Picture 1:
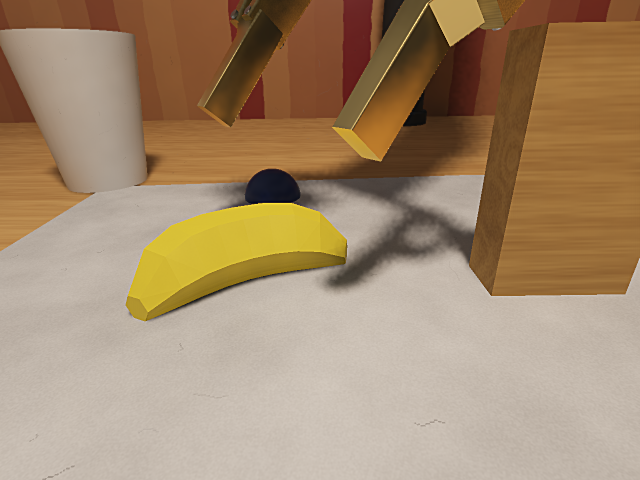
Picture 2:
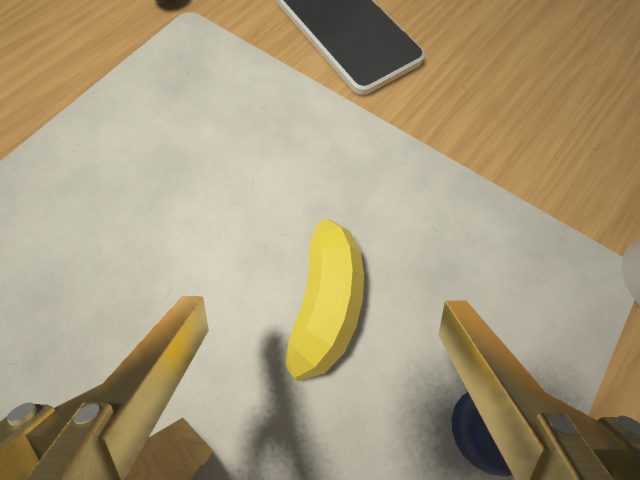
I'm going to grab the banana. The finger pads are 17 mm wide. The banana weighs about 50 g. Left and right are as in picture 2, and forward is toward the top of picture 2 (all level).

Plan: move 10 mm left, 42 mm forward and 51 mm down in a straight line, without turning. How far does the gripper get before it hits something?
All the way
